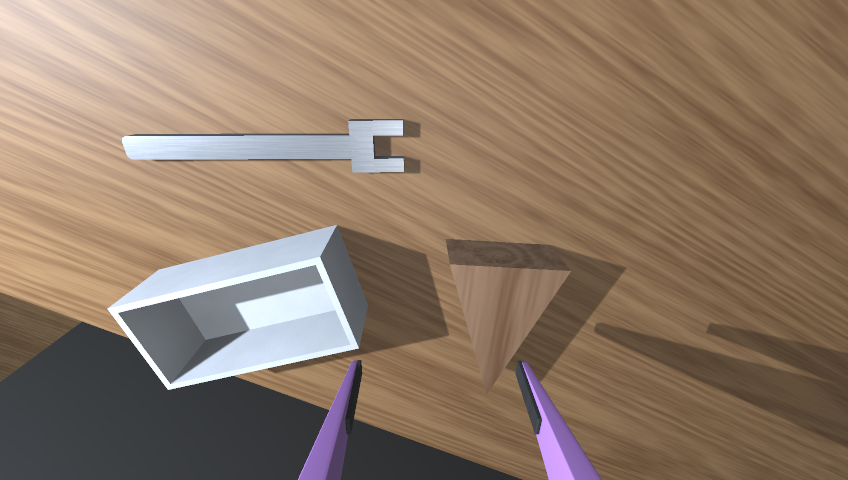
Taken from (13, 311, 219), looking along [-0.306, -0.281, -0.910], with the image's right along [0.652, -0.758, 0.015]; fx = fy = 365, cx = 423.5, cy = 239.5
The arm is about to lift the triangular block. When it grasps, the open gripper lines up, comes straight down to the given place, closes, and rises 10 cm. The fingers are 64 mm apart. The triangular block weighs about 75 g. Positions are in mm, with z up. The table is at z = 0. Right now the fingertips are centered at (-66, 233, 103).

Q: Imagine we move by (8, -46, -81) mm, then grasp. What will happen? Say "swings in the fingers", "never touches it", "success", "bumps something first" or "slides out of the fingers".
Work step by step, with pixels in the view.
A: Open fingertips: (444, 301) and (543, 302)
Their height above the table: 22 mm
Way in: clear.
The fingers overlap it by 13 mm from their tips.
Width at the pads: 49 mm
Once gripped, the pads press on it about 20° from head-on.
Weight: about 75 g
Center of mass: (496, 298), 1 mm horizontally from the middle of where it's gripped
The pads can hold that.
Answer: success

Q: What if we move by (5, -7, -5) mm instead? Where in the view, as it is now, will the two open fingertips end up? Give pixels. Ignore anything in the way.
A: (383, 358) and (532, 358)

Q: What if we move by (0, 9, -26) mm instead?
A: (353, 316) and (489, 317)

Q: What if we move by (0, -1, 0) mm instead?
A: (364, 367) and (518, 368)

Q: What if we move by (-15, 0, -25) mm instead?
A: (350, 346) and (481, 347)
